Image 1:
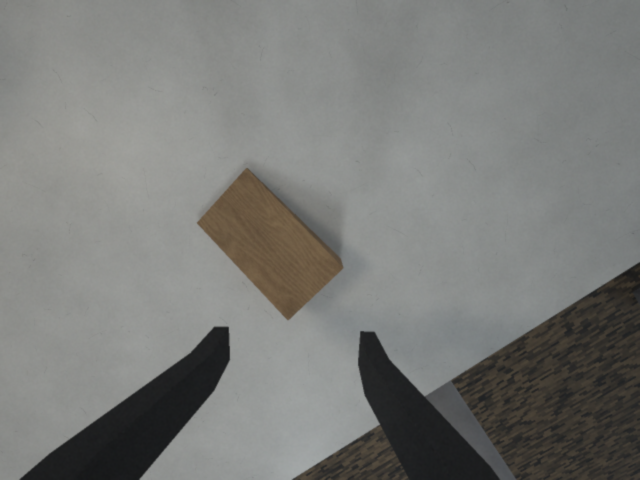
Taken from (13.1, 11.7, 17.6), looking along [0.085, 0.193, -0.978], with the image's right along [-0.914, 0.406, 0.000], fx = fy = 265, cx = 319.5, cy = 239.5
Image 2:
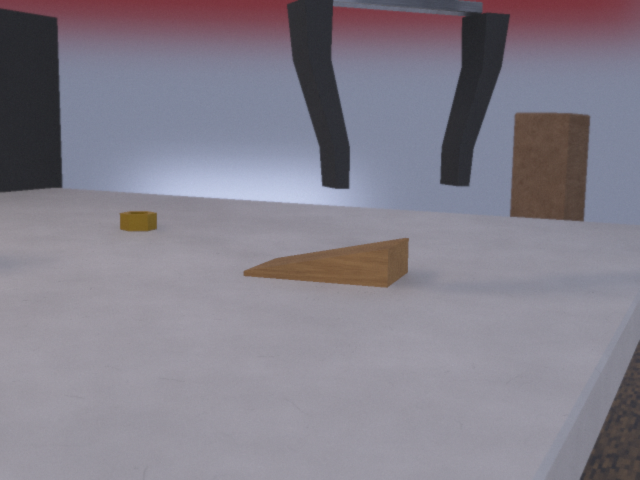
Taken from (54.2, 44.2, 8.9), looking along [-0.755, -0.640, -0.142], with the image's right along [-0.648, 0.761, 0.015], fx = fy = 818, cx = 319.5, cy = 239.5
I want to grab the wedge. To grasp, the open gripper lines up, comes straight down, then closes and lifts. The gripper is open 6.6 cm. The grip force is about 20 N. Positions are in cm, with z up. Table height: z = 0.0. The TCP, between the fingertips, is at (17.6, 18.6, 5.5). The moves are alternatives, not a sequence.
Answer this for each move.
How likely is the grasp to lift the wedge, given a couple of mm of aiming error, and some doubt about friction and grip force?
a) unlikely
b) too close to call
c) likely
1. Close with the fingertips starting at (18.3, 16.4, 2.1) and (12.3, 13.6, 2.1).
a
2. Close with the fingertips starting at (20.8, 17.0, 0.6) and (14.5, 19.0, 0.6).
a
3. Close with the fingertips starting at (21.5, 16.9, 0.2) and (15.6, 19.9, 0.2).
a
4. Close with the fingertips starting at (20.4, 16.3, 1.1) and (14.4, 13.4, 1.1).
c
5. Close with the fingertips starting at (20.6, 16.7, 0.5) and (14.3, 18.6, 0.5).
a
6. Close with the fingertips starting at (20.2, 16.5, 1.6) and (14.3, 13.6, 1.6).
b
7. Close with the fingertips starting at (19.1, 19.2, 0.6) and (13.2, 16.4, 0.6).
c
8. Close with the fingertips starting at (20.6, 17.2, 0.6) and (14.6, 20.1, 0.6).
a
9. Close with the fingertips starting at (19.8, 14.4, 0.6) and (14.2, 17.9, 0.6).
a
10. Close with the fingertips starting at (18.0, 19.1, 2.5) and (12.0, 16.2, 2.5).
a
